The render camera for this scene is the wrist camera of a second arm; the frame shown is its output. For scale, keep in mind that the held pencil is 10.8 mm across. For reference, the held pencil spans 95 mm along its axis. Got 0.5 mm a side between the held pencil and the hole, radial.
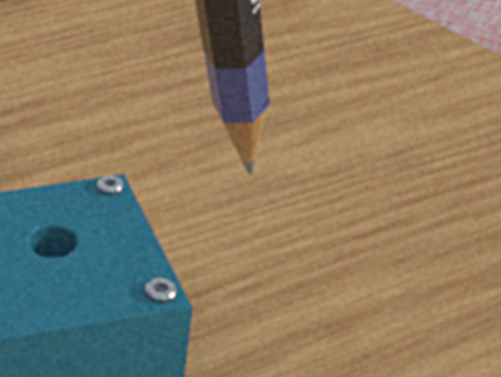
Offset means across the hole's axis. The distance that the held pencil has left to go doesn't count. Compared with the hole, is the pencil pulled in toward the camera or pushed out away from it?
Pulled in
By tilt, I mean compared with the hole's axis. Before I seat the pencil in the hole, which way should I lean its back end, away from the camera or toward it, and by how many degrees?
Away from the camera, by 16 degrees.
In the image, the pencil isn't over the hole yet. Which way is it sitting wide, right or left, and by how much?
Right, 42.5 mm
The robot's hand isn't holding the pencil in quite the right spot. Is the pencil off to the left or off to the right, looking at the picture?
It's off to the right.
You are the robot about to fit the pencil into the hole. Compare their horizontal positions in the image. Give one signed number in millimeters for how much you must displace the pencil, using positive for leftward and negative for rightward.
+42.5 mm
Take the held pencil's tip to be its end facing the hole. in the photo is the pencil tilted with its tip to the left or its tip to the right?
right
